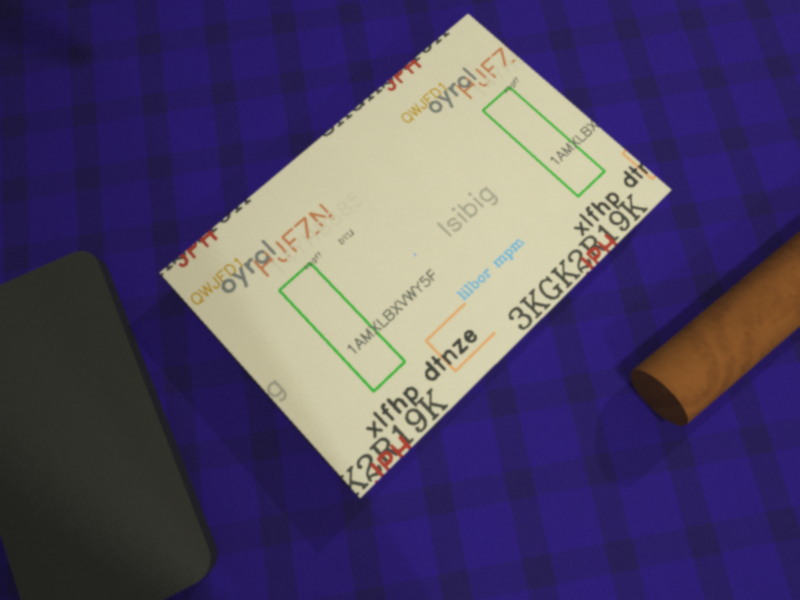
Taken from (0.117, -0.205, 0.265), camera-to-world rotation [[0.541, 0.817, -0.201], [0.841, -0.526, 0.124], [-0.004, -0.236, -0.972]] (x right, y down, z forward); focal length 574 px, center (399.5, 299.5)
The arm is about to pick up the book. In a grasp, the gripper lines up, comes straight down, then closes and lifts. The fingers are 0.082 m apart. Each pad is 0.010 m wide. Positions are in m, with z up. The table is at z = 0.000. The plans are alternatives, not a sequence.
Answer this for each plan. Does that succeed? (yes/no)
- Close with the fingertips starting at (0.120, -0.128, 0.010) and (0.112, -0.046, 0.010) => no
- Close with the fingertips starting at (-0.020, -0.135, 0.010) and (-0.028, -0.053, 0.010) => no
